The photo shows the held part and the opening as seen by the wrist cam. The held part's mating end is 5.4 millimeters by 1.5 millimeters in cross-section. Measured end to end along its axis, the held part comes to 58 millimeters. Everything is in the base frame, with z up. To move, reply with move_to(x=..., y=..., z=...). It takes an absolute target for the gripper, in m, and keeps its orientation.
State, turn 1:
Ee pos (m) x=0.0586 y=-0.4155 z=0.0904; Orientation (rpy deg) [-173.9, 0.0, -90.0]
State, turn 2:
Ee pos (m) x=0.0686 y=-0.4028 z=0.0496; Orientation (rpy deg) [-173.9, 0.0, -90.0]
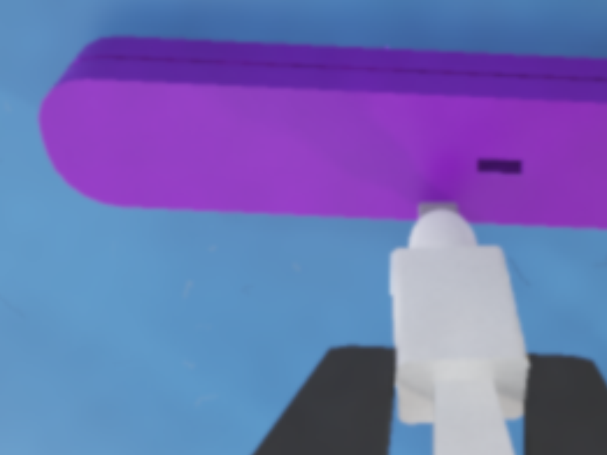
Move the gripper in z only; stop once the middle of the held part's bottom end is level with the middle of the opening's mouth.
move_to(x=0.0686, y=-0.4028, z=0.0491)

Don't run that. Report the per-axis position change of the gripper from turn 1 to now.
x=0.0100 y=0.0127 z=-0.0408

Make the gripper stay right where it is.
move_to(x=0.0686, y=-0.4028, z=0.0496)
